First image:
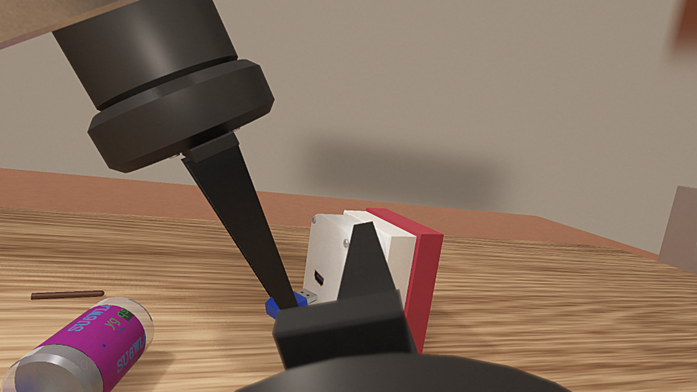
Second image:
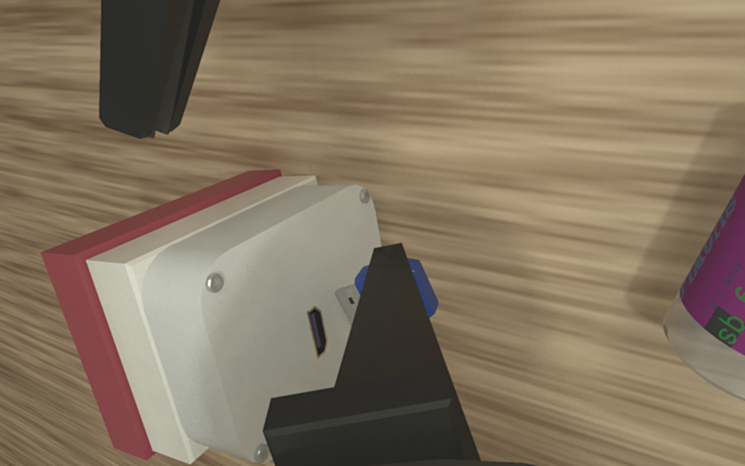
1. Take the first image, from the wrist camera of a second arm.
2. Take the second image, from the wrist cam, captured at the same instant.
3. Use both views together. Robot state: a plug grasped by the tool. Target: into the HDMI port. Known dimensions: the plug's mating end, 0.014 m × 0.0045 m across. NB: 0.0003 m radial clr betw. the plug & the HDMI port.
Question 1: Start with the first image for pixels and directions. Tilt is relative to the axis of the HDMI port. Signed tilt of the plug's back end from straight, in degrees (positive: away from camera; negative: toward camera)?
-9°
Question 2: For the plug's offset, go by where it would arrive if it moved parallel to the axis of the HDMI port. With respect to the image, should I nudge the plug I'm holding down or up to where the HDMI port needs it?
up
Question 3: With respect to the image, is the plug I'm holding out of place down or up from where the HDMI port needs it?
down
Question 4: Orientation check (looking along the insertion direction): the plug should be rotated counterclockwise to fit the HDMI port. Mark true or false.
False
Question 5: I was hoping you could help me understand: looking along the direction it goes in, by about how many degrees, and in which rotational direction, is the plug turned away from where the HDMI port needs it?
4° counterclockwise
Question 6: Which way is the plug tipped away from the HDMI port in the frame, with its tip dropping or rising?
rising
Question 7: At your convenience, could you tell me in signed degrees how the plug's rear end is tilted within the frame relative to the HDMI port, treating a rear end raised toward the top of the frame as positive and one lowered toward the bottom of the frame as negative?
-18°
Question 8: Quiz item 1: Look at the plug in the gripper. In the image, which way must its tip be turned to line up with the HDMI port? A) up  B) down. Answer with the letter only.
B
